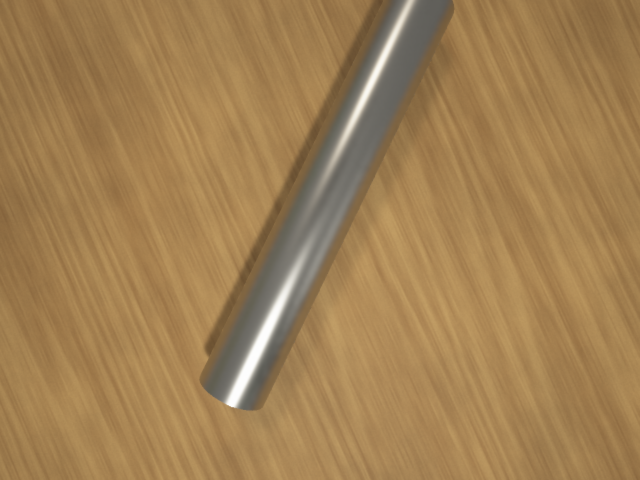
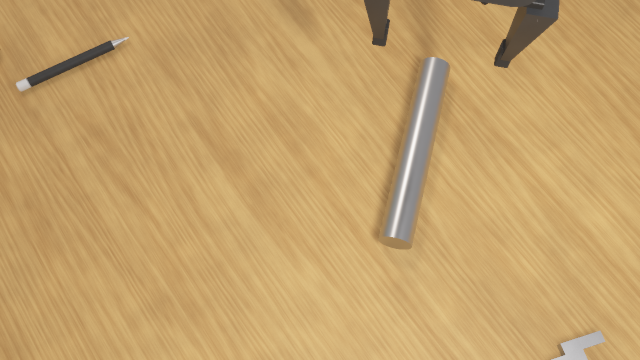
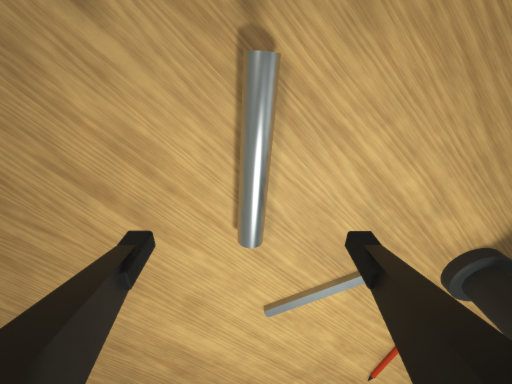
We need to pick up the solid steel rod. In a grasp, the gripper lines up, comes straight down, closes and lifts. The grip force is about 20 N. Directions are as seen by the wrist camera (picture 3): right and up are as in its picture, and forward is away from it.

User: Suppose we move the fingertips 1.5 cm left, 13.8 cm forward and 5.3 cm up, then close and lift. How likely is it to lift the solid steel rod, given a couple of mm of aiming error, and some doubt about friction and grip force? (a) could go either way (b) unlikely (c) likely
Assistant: a

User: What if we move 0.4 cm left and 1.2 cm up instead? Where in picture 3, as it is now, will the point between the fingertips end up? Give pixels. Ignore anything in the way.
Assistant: (243, 212)

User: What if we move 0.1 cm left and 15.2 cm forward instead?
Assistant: (253, 210)
